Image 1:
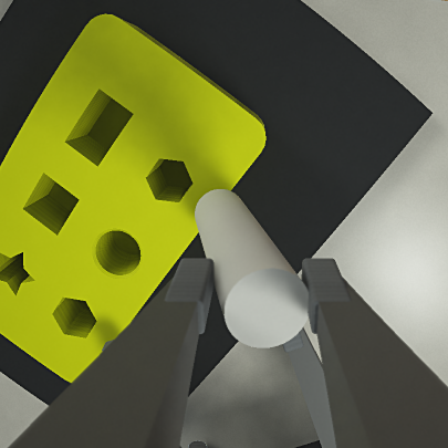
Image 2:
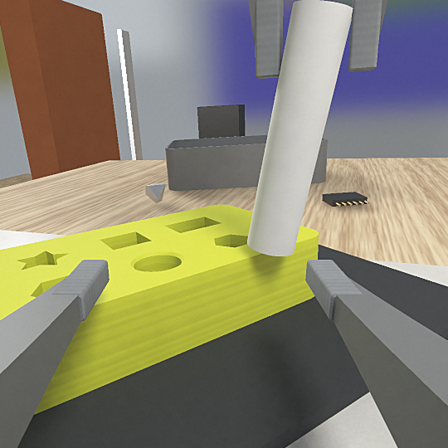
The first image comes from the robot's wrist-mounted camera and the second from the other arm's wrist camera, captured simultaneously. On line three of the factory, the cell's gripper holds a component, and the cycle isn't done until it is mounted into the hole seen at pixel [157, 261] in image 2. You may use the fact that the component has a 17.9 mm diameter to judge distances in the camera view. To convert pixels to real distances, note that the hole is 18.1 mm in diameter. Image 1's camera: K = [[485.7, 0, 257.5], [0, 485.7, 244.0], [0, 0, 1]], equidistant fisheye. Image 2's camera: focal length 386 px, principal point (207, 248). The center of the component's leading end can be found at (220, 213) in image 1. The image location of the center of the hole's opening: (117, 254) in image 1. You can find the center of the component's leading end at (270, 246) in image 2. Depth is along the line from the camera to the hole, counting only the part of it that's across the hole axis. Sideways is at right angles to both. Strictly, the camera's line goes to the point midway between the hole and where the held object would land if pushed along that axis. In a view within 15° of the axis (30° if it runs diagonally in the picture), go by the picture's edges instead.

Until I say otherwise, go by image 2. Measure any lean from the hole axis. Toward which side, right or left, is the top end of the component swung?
right
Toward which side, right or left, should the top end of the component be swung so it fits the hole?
left
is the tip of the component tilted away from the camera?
yes
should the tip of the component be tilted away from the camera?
no
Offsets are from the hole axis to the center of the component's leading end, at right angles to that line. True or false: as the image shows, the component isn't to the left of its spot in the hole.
True
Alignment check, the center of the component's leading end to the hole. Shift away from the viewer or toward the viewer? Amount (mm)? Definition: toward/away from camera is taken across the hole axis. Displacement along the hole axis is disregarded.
Toward, 2.4 mm
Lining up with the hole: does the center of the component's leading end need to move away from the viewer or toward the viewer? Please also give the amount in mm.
Toward, 2.4 mm
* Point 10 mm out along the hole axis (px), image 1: (109, 263)
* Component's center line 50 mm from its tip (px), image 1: (244, 262)
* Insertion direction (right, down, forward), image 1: [0.00, -0.32, 0.95]
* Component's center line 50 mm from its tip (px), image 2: (300, 107)
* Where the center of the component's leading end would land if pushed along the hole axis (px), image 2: (270, 253)
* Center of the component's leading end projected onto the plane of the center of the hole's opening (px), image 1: (220, 211)
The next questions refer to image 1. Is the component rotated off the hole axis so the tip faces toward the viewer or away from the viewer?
Away
